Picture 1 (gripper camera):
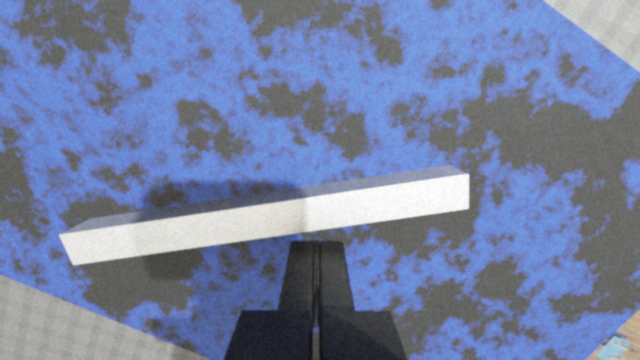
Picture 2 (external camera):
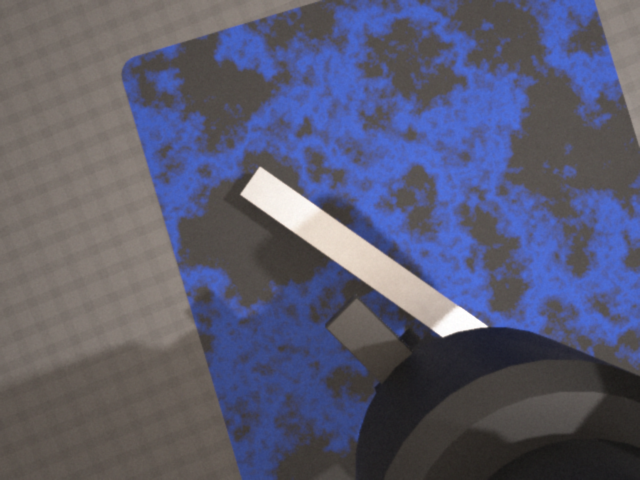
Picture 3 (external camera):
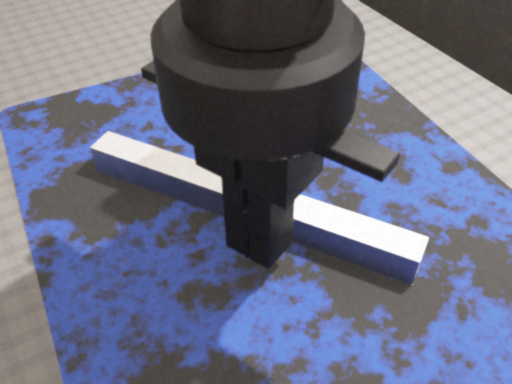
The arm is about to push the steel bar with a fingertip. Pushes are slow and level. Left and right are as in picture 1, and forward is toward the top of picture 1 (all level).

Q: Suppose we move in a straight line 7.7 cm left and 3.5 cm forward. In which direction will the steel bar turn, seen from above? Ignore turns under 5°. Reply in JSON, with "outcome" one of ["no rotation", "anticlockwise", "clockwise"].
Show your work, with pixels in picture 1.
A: The push goes from (316, 259) to (165, 199).
In picture 1, it goes mostly left.
The center of mass is at (265, 213). Projected to the push's height, it's at (263, 217).
The push's line passes below the center of mass.
Pushing left, below the center of mass, turns it clockwise.
Answer: {"outcome": "clockwise"}

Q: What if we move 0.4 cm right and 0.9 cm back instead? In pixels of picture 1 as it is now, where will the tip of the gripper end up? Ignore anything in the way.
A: (324, 273)

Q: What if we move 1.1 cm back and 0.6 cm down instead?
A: (316, 270)

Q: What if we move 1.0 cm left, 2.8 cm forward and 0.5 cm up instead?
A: (295, 216)

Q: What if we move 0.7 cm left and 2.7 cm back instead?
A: (305, 300)
